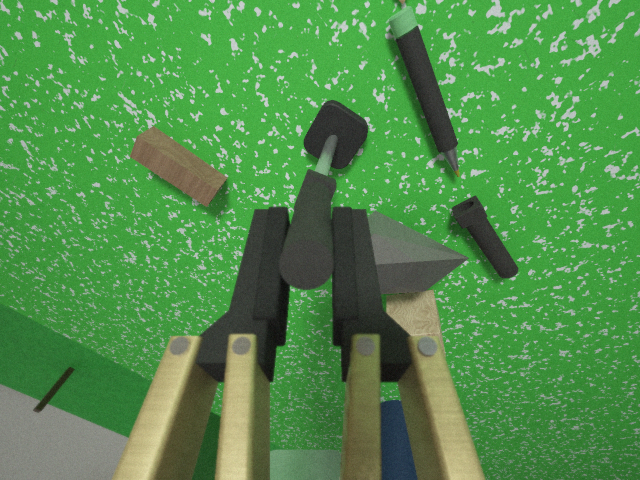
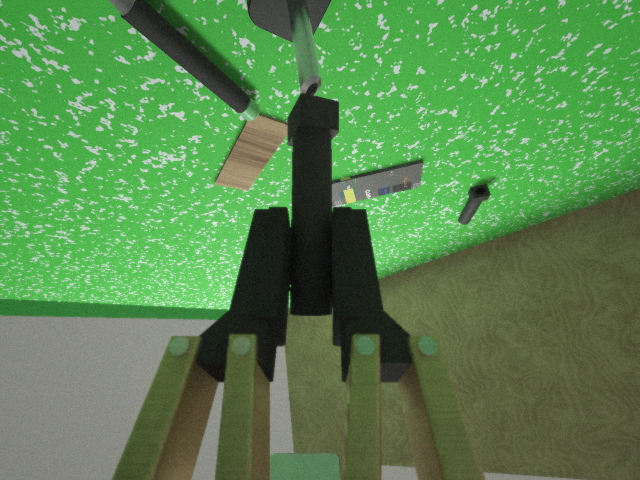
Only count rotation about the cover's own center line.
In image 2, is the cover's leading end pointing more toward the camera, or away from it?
Away

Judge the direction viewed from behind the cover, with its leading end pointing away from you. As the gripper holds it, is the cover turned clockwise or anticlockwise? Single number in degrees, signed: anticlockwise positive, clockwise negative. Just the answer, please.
-22

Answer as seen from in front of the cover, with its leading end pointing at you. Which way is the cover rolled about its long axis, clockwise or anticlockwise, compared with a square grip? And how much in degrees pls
Anticlockwise, 22°

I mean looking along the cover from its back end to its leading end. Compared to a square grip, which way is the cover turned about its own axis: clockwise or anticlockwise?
Clockwise

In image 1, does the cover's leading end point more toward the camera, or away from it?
Away
